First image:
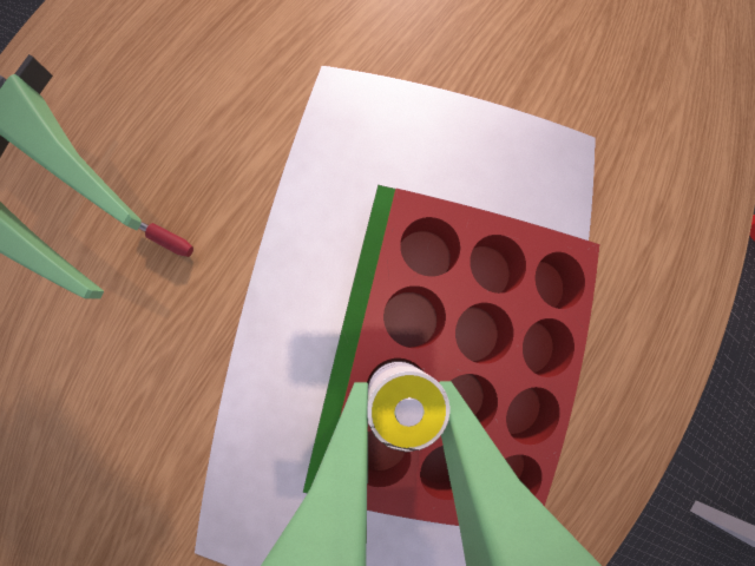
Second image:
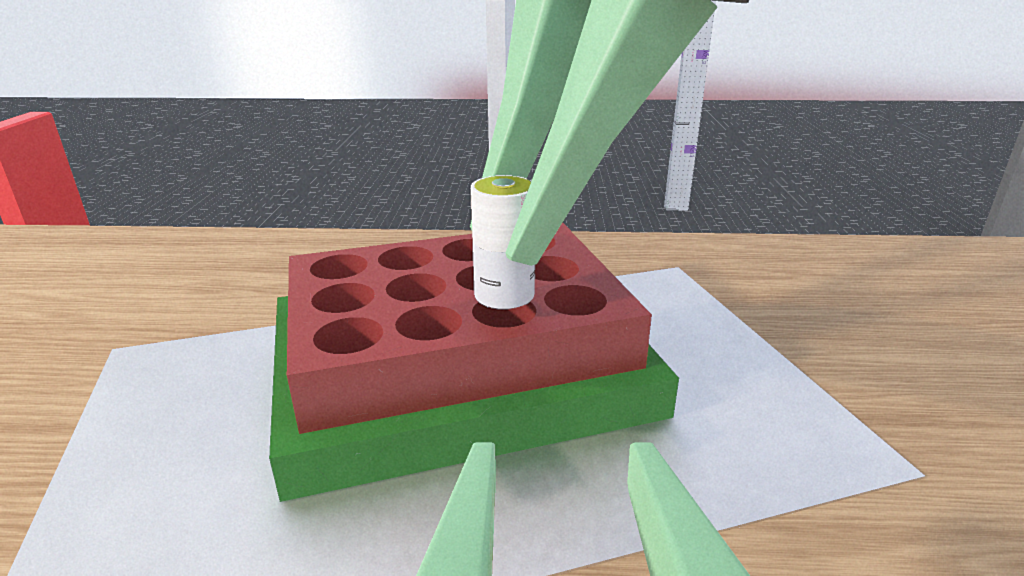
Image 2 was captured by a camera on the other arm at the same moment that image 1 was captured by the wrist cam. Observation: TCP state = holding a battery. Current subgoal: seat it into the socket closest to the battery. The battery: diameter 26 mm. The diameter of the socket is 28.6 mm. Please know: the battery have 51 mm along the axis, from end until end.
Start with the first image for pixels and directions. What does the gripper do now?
It's lined up and straight, so guide it straight in.
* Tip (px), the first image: (398, 391)
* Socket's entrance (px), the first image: (397, 389)
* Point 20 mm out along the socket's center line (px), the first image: (400, 395)
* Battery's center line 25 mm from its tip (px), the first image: (402, 400)
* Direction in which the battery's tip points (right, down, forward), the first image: [0.00, 0.13, 0.99]
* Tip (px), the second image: (504, 294)
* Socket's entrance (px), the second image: (504, 310)
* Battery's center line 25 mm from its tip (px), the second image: (503, 242)
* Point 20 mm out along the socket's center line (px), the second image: (503, 270)
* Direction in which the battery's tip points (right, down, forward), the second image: [0.00, 0.88, 0.47]
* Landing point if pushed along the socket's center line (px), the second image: (504, 310)
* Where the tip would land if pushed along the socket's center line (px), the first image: (397, 389)
